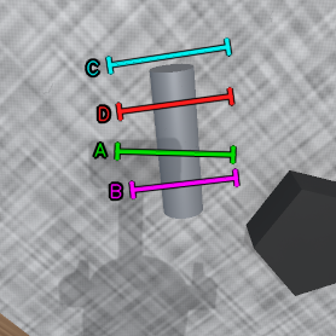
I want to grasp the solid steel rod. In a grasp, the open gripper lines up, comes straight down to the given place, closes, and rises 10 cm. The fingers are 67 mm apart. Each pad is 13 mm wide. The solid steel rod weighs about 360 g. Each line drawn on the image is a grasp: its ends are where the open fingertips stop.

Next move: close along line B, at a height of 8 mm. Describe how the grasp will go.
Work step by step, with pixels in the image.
Open fingertips: (132, 190) and (236, 177)
Way in: clear.
The fingers overlap it by 17 mm from their tips.
Width at the pads: 25 mm
Once gripped, the pads press on it head-on.
Weight: about 360 g
Center of mass: (177, 143), 29 mm horizontally from the middle of where it's gripped
The pads can hold that.
Answer: It's held firmly, and lifts cleanly.
